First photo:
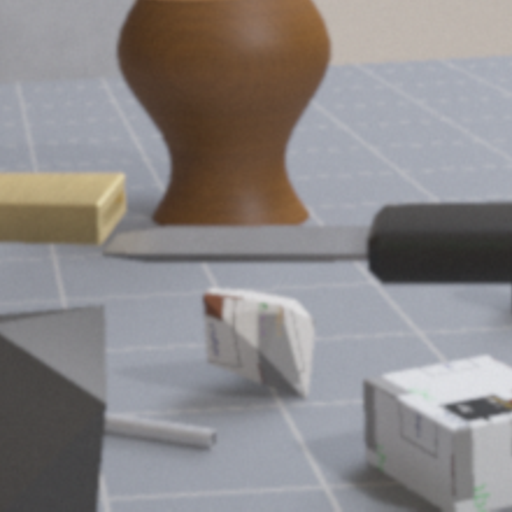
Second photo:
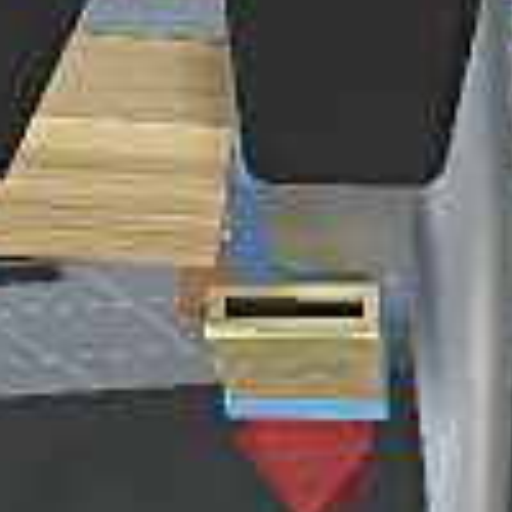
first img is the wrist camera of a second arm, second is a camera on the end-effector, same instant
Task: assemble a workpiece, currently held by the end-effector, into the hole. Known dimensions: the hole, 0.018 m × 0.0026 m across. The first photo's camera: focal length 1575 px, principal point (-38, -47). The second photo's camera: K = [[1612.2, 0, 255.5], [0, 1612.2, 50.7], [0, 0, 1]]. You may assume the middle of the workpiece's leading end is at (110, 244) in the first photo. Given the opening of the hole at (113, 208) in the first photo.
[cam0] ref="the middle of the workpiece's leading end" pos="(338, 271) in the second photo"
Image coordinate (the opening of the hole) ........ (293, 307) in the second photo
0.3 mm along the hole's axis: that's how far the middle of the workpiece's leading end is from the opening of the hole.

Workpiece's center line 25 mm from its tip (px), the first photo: (257, 243)
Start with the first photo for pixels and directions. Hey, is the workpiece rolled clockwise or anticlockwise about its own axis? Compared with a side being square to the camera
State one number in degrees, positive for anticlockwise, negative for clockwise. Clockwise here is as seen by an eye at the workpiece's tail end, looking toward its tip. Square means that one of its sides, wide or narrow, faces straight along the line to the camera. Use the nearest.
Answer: 15
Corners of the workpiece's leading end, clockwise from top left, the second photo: (294, 267), (382, 269), (382, 274), (294, 272)
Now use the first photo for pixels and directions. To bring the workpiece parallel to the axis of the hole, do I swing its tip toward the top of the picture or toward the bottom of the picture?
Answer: Up
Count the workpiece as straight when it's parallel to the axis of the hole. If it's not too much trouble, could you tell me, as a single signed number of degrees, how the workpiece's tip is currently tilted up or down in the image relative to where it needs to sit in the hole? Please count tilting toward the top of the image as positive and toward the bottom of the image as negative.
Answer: -2°
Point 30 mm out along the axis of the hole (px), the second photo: (280, 224)
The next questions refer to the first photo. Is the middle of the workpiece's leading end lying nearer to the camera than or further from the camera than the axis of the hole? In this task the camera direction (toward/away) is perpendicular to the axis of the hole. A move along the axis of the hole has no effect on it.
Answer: Nearer
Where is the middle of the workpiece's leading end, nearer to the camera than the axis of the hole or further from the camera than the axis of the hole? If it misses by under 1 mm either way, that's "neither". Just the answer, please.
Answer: Nearer
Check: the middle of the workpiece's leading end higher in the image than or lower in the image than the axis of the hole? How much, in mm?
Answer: 6.2 mm lower
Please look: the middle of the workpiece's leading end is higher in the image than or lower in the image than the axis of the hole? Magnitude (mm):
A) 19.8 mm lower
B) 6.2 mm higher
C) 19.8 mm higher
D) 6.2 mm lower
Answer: D
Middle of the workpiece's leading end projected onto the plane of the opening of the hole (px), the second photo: (338, 271)
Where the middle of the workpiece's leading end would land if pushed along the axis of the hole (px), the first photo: (108, 244)
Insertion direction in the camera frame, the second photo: [0.07, 0.45, 0.89]
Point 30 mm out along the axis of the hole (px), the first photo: (288, 211)
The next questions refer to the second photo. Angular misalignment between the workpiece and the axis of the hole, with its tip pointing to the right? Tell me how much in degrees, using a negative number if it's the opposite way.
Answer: -2
